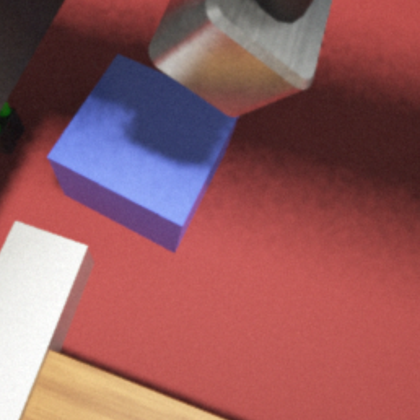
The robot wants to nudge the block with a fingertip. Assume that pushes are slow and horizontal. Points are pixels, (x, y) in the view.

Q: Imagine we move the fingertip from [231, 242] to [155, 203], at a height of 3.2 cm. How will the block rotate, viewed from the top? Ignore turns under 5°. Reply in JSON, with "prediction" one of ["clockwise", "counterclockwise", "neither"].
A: {"prediction": "clockwise"}
